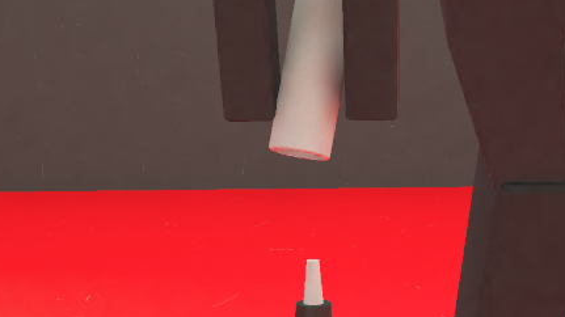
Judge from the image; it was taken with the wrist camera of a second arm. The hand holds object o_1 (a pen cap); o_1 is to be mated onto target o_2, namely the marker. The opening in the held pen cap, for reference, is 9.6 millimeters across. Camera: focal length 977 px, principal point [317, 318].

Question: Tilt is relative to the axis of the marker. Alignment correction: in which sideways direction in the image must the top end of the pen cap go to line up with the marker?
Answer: Left
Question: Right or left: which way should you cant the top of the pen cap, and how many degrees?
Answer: Left, 11.3 degrees
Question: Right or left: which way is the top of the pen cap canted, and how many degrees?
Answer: Right, 11.3 degrees
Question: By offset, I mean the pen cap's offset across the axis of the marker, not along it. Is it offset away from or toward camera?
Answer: Toward
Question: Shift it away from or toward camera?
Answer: Away
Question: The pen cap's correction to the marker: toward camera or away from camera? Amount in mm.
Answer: Away from camera, 18.5 mm.
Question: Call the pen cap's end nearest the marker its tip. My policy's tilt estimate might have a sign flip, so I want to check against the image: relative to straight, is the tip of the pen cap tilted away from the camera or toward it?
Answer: The tip is tilted toward the camera.
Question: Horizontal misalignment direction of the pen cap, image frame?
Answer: left
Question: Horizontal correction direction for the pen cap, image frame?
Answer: right
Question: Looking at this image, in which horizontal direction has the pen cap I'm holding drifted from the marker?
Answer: To the left.
